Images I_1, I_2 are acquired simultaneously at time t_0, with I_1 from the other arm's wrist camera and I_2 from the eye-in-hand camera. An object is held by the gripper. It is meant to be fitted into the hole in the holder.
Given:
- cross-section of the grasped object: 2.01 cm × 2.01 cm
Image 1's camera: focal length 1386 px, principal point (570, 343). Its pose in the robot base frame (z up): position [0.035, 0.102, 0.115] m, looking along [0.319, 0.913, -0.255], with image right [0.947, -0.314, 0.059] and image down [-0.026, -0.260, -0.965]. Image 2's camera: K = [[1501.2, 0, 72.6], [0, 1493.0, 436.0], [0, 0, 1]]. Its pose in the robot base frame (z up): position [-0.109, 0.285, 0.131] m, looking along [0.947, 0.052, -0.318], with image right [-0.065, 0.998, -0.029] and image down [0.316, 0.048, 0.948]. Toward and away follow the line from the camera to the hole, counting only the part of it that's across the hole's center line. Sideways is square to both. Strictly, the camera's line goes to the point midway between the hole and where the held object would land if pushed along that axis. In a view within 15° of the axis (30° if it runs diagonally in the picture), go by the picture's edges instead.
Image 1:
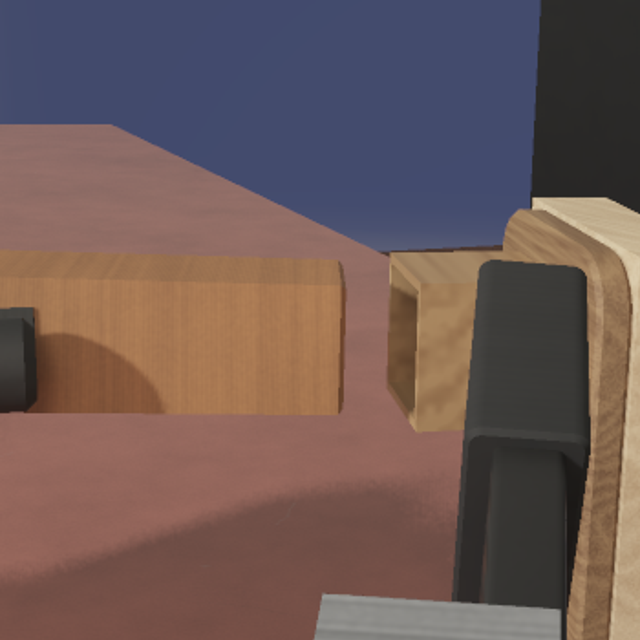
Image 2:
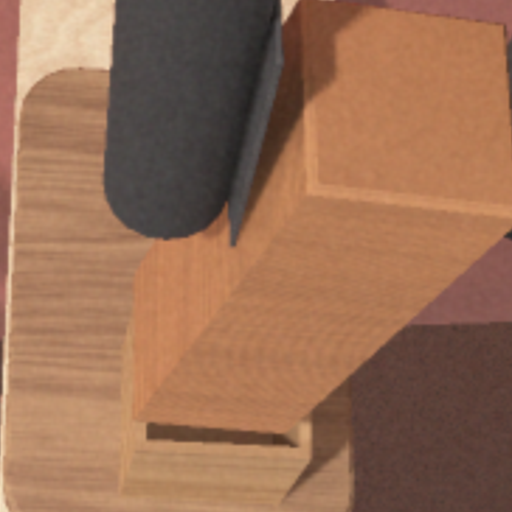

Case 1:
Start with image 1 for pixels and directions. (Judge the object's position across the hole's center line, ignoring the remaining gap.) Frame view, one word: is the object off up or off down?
up
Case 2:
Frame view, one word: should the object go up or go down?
down
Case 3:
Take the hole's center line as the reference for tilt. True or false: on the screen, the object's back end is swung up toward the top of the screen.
True
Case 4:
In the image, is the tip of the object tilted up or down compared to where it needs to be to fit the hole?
down
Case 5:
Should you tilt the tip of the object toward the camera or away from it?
away
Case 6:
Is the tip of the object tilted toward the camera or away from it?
toward
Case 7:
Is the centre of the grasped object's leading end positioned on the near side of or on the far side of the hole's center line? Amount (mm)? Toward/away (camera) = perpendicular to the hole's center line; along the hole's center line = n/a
4 mm to the near side
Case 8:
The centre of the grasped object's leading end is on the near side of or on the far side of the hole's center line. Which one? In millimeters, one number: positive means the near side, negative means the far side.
+4
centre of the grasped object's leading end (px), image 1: (342, 334)
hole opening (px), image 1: (402, 339)
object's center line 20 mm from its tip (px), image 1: (211, 332)
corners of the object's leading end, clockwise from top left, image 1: (342, 265), (346, 289), (343, 408), (339, 375)
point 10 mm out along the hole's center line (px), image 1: (341, 340)
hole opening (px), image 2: (223, 372)
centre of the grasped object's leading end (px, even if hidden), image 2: (207, 356)
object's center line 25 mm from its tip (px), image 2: (268, 280)
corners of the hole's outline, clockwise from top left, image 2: (148, 299), (296, 306), (299, 447), (146, 440)
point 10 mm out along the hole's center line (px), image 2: (235, 345)
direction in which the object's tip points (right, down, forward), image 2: [-0.20, 0.30, 0.93]
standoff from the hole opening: 10 mm
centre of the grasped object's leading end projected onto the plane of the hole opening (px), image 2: (195, 384)
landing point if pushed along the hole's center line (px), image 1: (407, 333)
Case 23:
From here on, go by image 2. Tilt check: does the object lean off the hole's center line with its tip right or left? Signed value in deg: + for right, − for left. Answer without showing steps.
-7.4
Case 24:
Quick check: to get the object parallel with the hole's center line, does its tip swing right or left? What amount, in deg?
7.4 deg right
